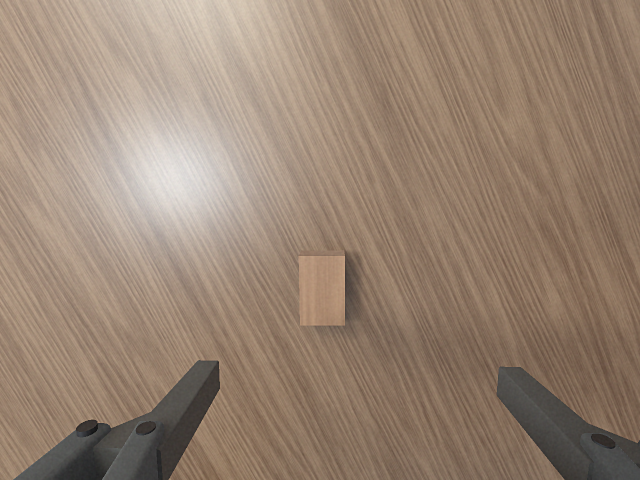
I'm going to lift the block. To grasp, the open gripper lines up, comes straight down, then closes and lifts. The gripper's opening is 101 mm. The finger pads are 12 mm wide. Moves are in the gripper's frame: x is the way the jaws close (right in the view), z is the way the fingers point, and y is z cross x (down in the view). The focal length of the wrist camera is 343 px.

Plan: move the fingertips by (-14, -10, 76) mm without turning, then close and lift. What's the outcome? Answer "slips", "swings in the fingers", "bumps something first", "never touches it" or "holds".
never touches it

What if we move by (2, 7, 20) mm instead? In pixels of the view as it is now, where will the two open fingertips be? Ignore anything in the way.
(239, 365) and (477, 370)

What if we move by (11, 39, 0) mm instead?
(250, 470) and (518, 479)

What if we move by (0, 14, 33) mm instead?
(243, 365) and (460, 370)

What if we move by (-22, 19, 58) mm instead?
(215, 350) and (401, 354)
